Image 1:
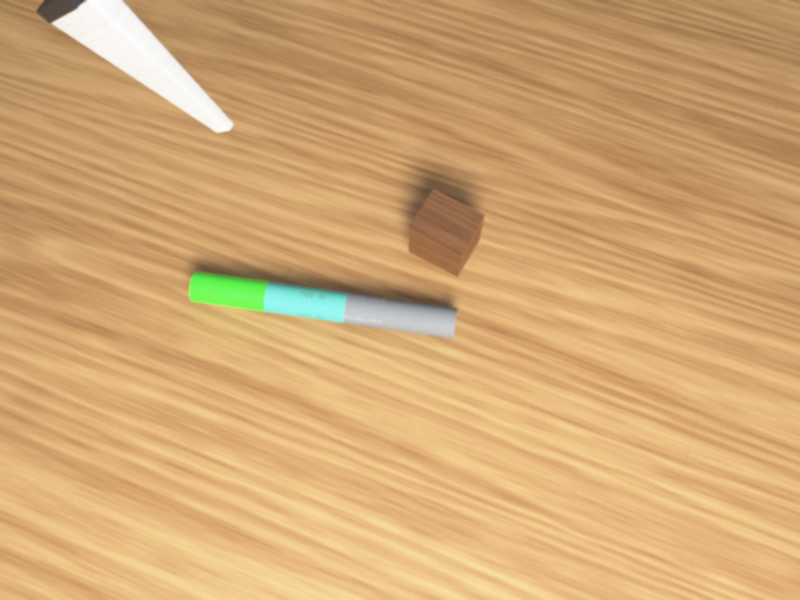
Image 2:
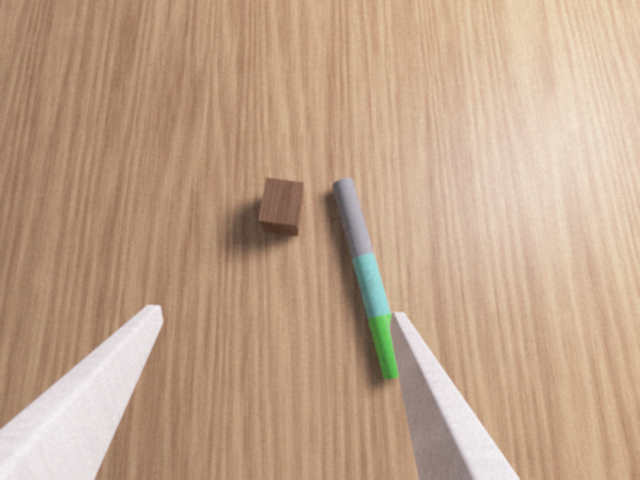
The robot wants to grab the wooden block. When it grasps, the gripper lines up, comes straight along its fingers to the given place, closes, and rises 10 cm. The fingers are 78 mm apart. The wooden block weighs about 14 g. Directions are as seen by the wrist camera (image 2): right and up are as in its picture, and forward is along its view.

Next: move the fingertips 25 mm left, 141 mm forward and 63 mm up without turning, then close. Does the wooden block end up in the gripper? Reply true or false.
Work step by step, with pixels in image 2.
Open fingertips: (211, 187) and (318, 191)
Their height above the table: 10 mm
Way in: clear.
The fingers overlap it by 29 mm from their tips.
Width at the pads: 25 mm
Once gripped, the pads press on it head-on.
Weight: about 14 g
Center of mass: (282, 208)
The pads can hold that.
Answer: true

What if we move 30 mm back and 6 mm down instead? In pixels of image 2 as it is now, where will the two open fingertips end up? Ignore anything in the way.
(110, 359) and (412, 367)
